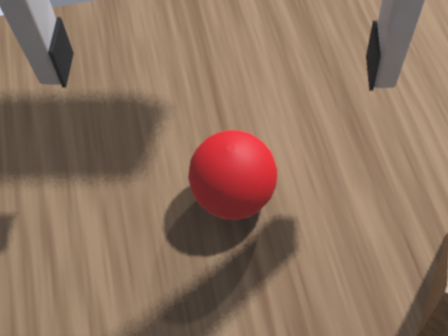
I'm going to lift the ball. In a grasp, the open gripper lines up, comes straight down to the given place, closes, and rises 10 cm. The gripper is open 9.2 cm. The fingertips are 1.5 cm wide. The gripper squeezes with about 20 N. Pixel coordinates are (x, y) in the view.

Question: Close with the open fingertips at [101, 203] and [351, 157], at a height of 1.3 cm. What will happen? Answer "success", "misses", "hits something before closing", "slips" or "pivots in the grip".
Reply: success
